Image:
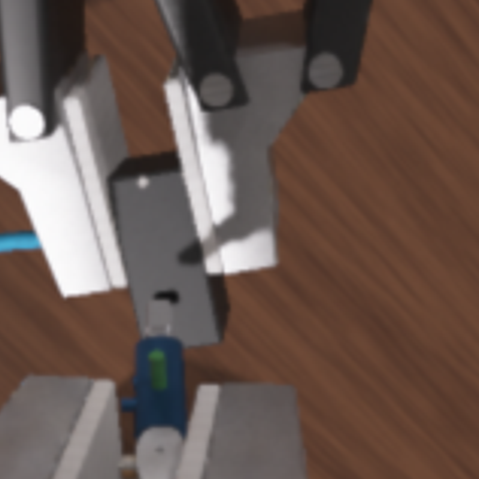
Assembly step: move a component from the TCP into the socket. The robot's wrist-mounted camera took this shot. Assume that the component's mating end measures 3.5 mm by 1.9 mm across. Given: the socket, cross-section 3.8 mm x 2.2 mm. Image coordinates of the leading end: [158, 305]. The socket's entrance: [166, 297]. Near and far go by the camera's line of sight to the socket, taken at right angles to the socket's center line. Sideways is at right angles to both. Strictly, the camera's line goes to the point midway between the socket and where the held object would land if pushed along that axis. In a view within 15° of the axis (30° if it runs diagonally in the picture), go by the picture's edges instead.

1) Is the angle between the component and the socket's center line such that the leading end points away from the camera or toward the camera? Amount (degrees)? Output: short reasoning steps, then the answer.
Leading end at [158, 305]
30 mm back along its center line: [161, 437]
If it were straight, that would be at [121, 392]
The difference has a component of 30.0 px away from the camera
At about 7.33 px/mm, that's 30.0 / 7.33 = 4.1 mm
Its rear end leans asin(4.1 / 30) = 8° that way, so its leading end points toward the camera
So: toward, 8 deg
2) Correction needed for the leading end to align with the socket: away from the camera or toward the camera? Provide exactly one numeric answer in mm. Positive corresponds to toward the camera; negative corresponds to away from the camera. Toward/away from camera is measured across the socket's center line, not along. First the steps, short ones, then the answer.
Leading end at [158, 305], socket at [166, 297]
Gap along the axis ≈ 6.9 mm
Pushed straight in, it lands at [165, 289]
Its miss has a component of 6.8 px toward the camera
Scale that way ≈ 6.14 px/mm
Offset = 6.8 / 6.14 = 1.1 mm
So: -1.1
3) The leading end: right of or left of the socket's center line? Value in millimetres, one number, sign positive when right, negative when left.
-0.7
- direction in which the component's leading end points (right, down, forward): [-0.14, -0.35, 0.93]
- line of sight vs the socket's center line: 21 deg
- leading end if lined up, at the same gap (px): [160, 313]
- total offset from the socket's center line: 1.3 mm
